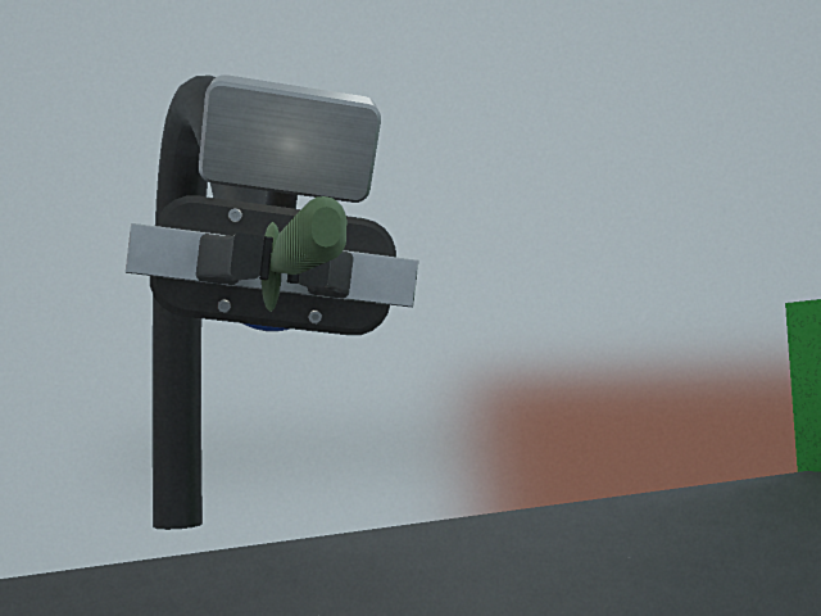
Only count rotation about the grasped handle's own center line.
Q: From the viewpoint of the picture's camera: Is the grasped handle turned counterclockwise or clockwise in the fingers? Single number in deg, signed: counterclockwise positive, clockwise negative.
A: 6
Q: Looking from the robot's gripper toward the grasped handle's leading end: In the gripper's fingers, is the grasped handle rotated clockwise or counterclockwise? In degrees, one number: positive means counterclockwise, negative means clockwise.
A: -6
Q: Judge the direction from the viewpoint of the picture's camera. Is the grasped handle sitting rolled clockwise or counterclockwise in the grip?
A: counterclockwise
